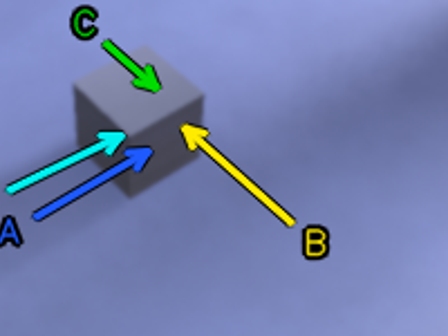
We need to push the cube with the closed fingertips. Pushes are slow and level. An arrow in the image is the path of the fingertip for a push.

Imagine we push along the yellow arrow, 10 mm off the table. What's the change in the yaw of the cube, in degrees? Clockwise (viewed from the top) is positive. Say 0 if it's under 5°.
-22
